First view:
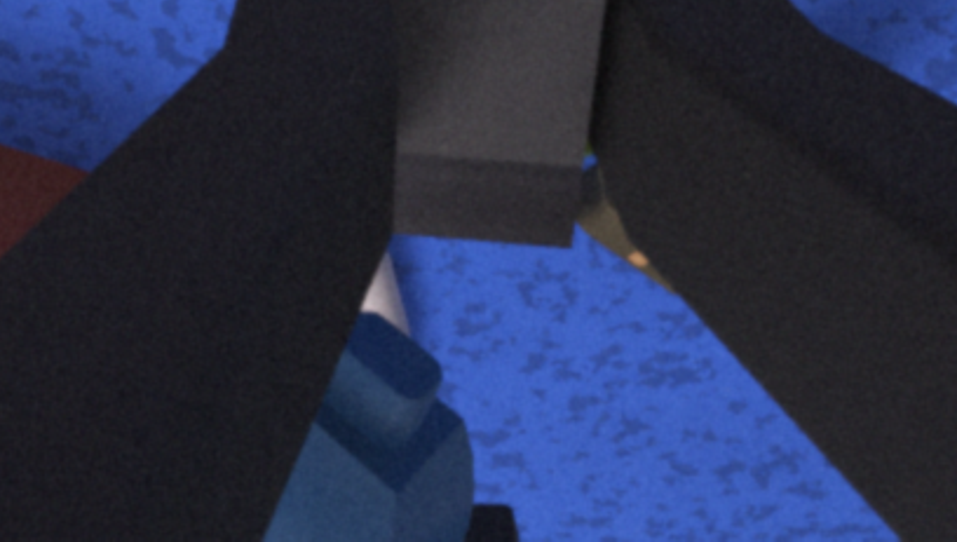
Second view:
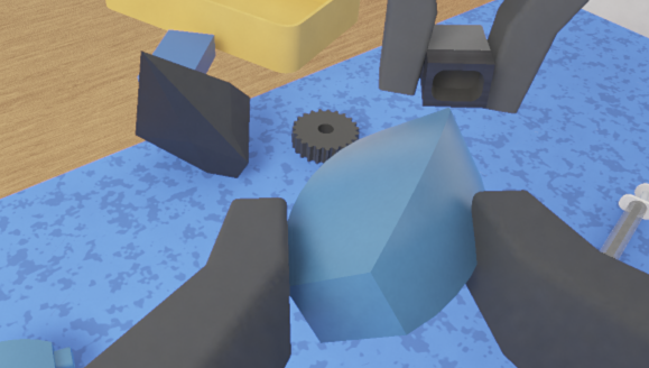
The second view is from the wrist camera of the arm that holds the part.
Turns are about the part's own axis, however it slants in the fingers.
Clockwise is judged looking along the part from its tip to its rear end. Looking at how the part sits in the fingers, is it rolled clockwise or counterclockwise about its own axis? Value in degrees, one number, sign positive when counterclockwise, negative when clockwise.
-31
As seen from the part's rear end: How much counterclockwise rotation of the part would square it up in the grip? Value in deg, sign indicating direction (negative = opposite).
-31
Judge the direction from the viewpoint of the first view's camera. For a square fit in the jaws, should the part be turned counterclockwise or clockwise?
Counterclockwise
